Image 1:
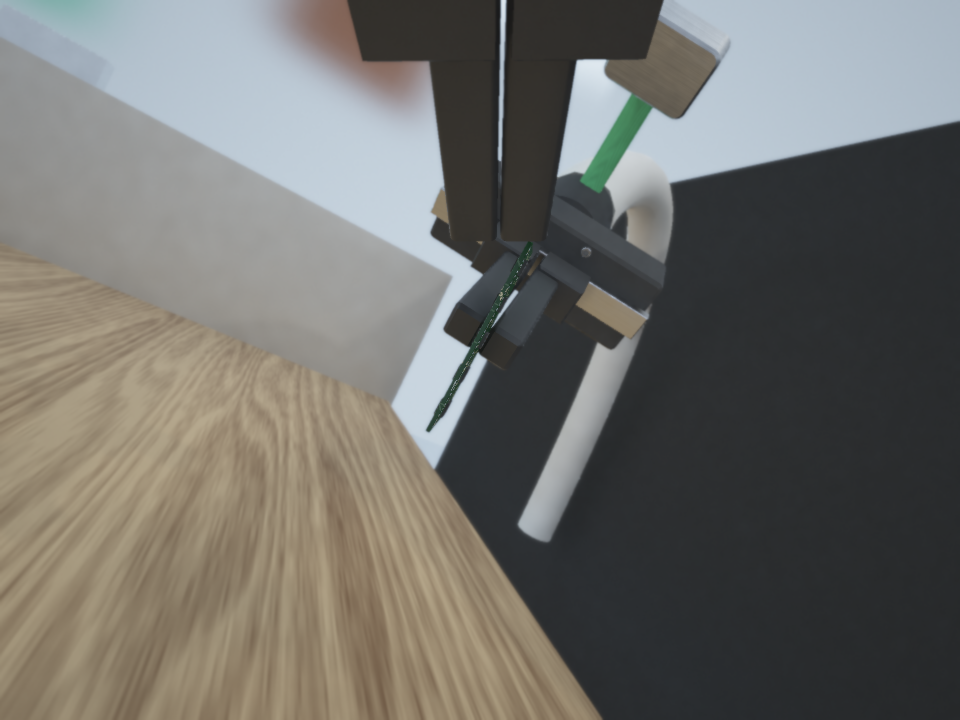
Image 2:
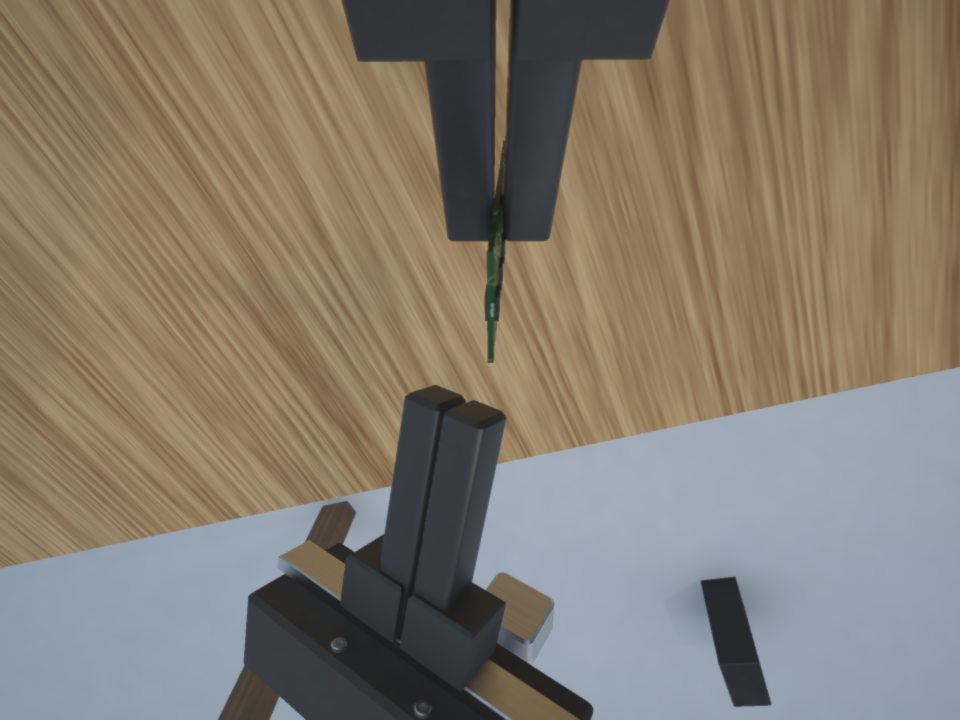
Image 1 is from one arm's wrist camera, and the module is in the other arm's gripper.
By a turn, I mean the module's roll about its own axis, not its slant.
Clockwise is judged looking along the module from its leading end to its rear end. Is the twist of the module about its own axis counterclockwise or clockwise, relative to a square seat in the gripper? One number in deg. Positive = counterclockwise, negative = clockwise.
4

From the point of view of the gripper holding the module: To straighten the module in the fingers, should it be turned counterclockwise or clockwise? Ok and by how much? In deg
4 degrees counterclockwise
